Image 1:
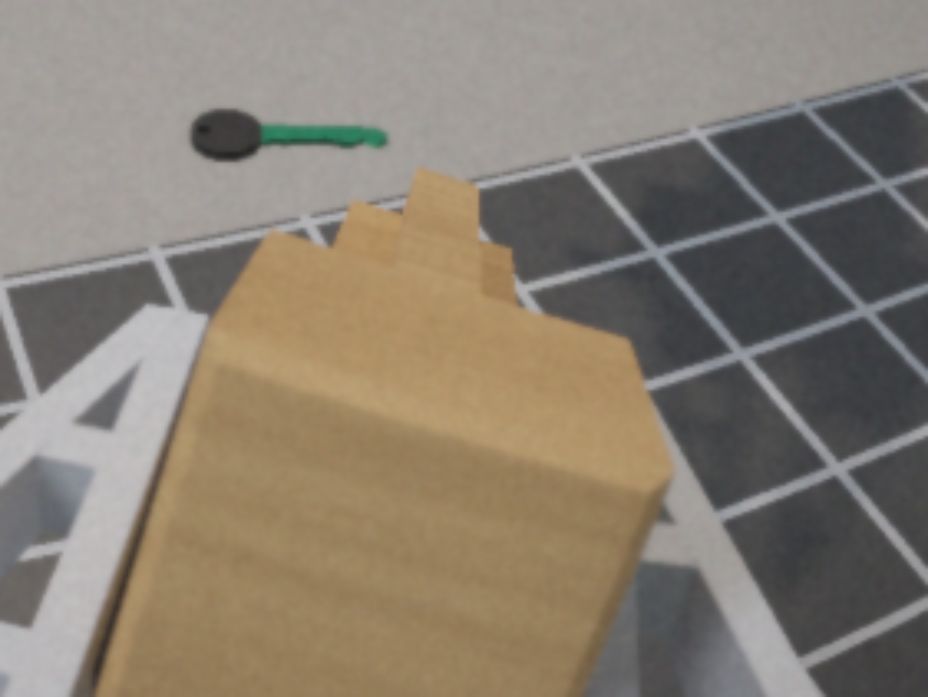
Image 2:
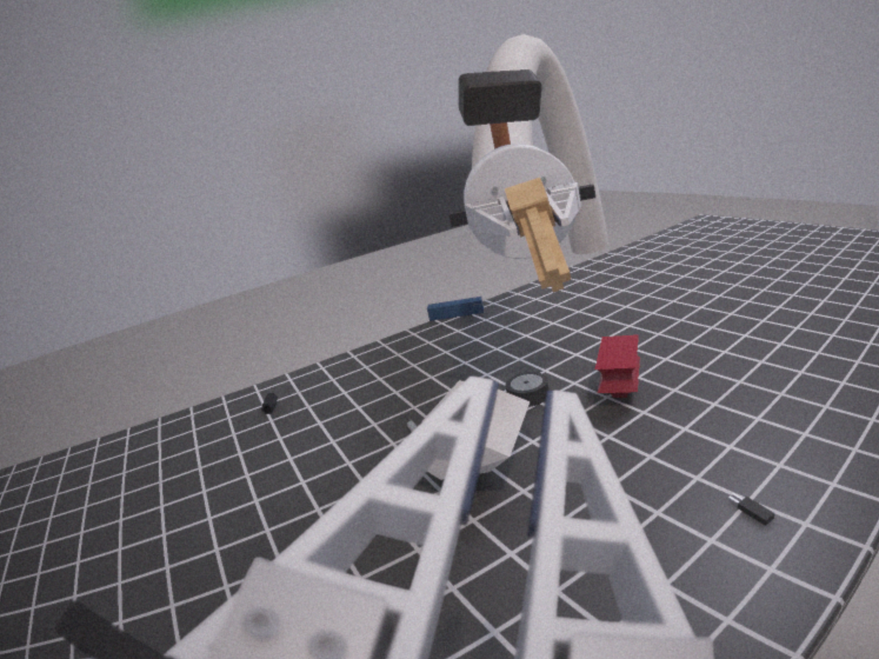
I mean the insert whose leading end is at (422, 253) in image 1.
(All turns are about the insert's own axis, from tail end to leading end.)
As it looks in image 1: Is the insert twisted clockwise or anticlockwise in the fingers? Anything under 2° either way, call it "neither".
Clockwise
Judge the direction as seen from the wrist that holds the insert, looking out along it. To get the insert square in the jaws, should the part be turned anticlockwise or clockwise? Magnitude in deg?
8° anticlockwise
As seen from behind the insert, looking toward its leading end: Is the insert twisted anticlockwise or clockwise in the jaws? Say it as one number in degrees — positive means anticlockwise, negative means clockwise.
-8
